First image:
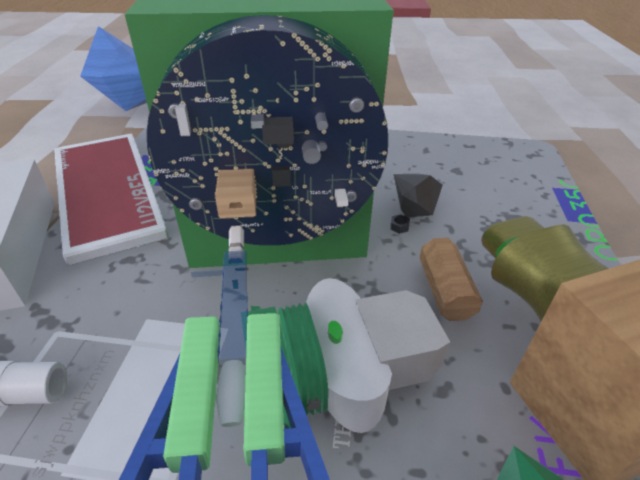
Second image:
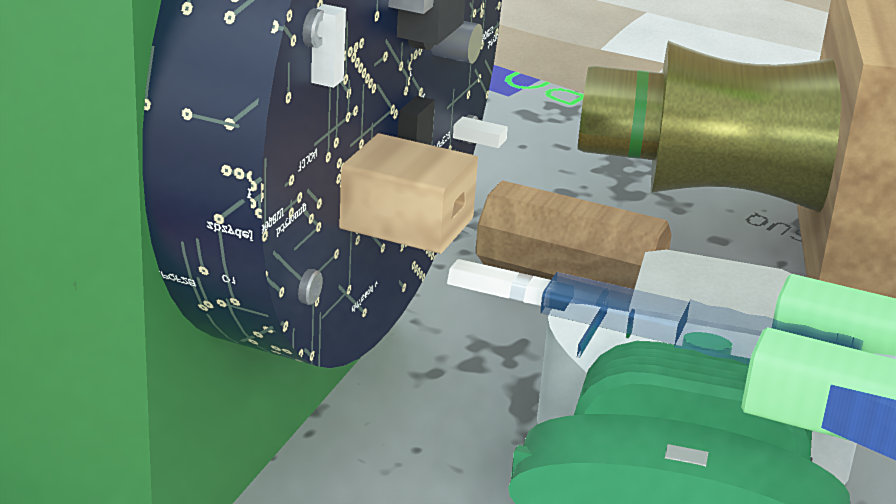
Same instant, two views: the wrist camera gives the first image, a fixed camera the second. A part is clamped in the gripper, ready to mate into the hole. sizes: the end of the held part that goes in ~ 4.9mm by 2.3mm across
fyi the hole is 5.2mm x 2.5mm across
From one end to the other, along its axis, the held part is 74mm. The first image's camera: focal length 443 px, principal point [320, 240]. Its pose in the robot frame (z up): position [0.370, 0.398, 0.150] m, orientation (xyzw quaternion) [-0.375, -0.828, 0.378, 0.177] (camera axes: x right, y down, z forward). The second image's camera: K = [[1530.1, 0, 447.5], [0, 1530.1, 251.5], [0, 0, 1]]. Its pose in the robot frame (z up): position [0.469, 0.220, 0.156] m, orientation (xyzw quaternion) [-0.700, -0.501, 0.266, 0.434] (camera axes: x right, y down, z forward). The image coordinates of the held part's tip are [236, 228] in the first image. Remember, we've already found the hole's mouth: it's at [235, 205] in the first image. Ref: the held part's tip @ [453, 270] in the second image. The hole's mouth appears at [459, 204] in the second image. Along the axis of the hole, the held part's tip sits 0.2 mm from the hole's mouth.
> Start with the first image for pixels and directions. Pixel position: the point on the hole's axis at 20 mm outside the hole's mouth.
[233, 243]
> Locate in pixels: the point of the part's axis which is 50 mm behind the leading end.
[233, 341]
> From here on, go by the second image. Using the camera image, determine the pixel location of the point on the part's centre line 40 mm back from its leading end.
[731, 334]
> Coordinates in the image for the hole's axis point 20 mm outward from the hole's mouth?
[595, 237]
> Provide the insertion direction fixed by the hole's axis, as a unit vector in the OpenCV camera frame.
[-0.92, -0.23, 0.30]
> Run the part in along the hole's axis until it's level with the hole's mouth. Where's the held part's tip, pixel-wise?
[452, 269]
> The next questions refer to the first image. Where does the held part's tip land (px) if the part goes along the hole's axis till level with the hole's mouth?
[236, 228]
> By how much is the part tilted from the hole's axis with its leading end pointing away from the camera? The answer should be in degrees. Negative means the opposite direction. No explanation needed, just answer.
1
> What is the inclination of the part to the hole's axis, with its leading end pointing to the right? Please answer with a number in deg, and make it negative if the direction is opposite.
-1
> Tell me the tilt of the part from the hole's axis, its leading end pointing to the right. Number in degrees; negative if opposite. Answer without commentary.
-1
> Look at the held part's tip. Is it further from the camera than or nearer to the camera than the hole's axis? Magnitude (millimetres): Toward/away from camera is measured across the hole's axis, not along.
Further, 10 mm
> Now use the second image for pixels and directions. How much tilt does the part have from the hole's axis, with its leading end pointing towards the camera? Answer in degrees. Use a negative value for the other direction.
1
